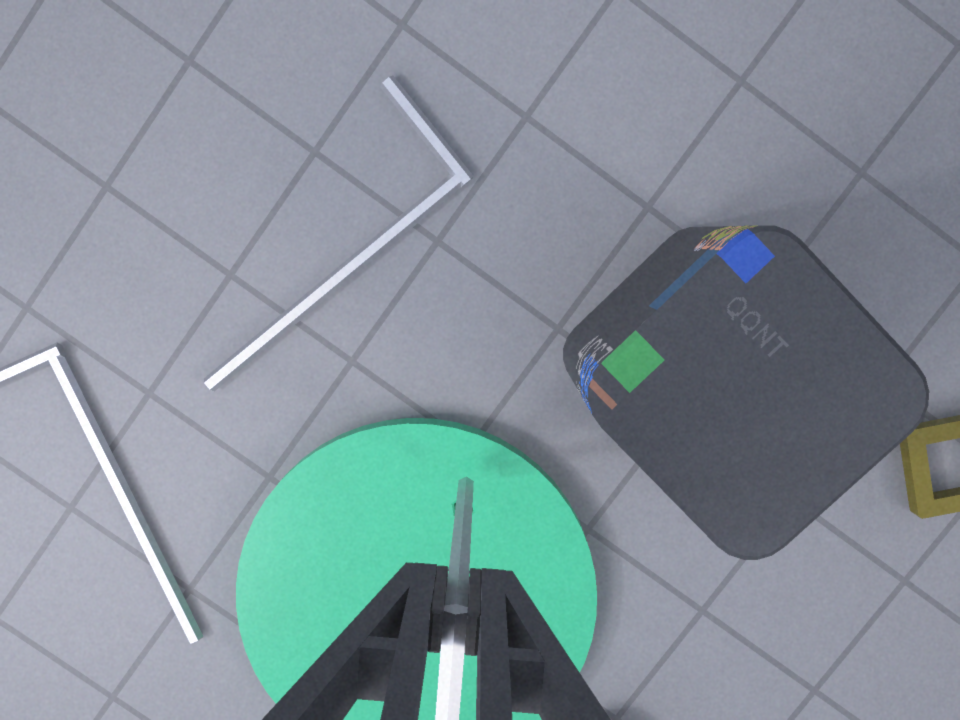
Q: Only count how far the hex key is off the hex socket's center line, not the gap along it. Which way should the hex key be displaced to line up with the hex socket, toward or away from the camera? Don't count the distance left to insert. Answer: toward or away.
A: away
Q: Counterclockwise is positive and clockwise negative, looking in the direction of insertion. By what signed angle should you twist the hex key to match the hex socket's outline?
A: +14°
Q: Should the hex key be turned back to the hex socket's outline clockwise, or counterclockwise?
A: counterclockwise
